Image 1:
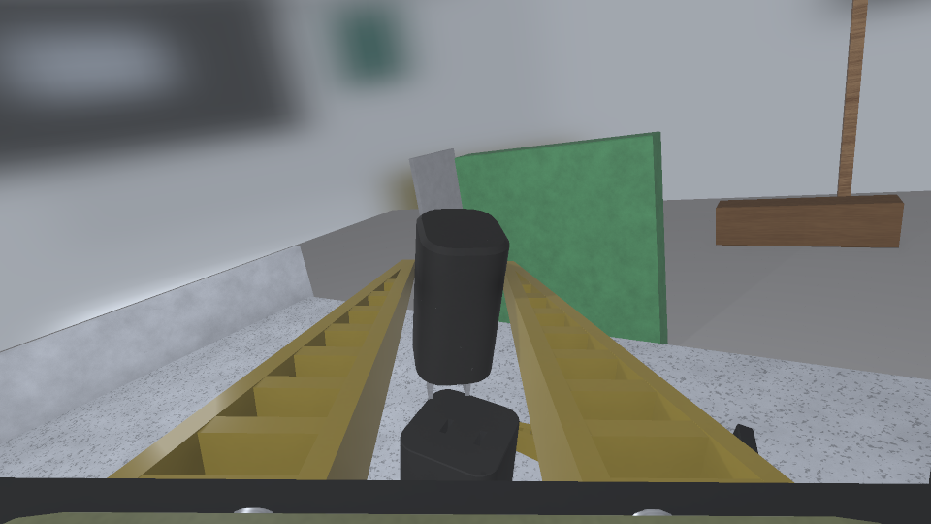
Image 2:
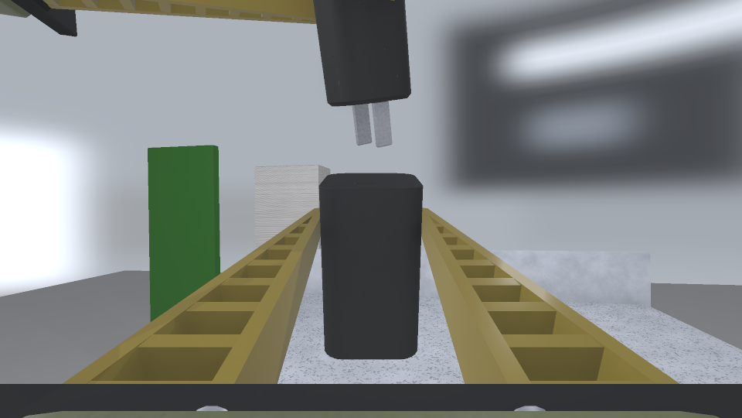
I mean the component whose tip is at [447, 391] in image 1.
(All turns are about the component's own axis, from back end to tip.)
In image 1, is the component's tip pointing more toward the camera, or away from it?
away

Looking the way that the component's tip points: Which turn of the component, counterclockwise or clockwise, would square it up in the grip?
clockwise
